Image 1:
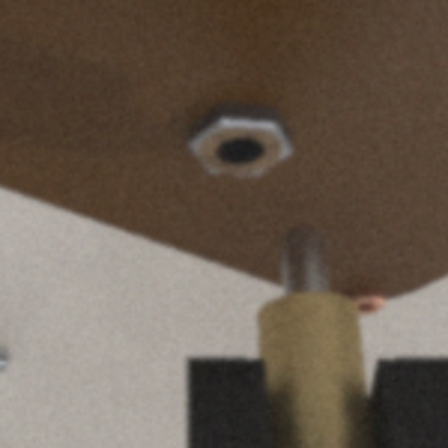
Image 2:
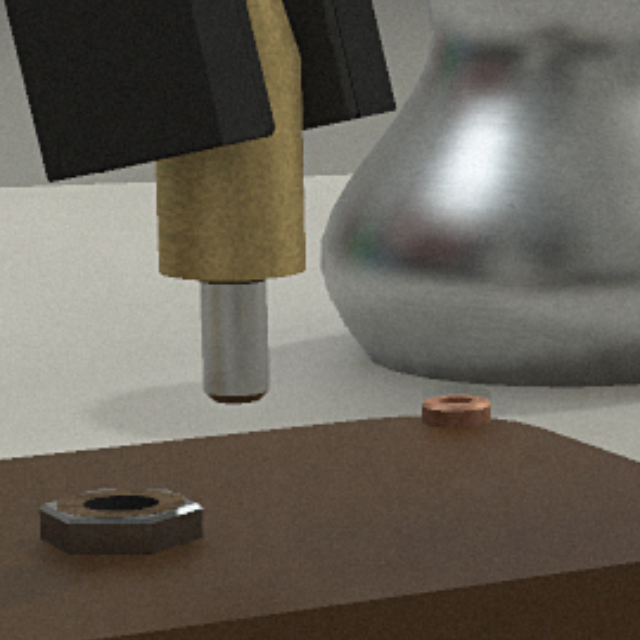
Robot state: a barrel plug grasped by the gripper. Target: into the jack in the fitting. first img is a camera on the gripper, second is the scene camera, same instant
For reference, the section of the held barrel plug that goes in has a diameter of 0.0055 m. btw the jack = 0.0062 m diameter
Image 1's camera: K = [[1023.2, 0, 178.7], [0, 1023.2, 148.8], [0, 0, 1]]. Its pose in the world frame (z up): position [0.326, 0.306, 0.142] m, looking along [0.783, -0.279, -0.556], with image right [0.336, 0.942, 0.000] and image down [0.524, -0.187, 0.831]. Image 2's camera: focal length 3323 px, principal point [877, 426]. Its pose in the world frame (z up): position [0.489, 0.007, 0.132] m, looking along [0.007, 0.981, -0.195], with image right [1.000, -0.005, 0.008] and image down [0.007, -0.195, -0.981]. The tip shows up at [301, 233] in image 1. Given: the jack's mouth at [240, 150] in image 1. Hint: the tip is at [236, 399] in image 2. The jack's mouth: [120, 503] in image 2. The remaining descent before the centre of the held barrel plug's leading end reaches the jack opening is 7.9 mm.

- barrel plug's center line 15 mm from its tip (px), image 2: [231, 222]
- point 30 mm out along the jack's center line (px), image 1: [249, 382]
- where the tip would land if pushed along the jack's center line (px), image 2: [239, 491]
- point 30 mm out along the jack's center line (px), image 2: [107, 143]

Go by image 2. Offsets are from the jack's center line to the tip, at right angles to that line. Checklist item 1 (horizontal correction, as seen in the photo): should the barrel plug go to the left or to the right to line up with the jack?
Left

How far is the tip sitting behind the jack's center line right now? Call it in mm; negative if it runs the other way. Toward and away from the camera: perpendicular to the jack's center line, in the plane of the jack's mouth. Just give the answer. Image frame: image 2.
3
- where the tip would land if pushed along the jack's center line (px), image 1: [297, 179]
